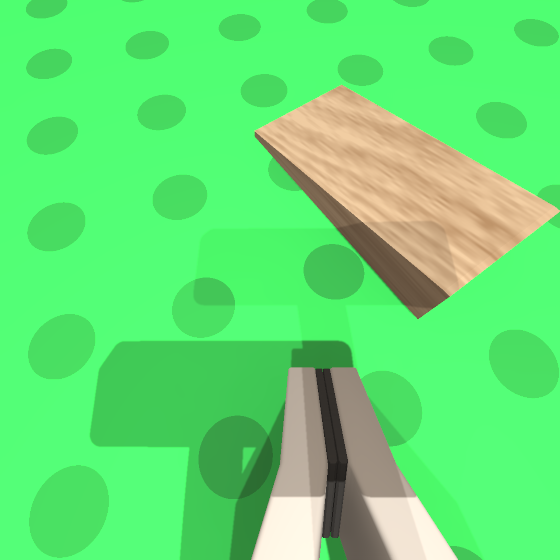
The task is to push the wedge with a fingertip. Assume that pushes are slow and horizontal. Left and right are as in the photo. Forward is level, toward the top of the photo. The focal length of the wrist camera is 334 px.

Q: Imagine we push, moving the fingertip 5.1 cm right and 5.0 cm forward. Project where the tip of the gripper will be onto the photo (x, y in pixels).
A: [474, 236]

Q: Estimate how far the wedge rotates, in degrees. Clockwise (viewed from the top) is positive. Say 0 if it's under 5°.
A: -34
